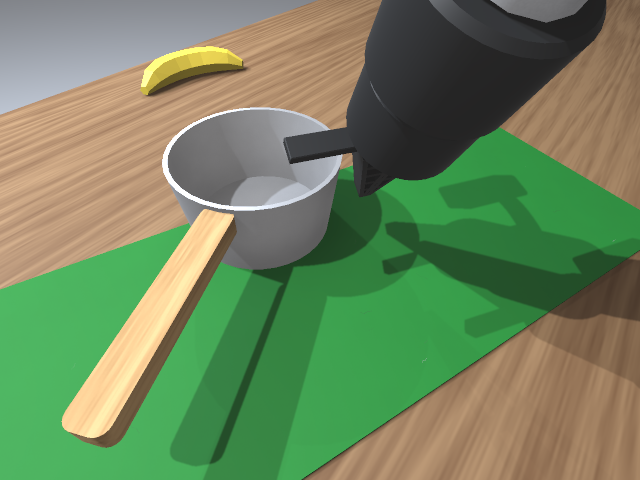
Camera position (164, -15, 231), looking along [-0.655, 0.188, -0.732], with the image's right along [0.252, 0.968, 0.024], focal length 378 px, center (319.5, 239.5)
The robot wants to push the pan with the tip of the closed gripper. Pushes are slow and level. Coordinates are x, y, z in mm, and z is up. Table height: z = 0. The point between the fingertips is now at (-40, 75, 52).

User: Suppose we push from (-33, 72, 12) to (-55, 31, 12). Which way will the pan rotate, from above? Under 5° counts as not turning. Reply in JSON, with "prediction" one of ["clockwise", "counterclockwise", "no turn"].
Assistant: {"prediction": "no turn"}
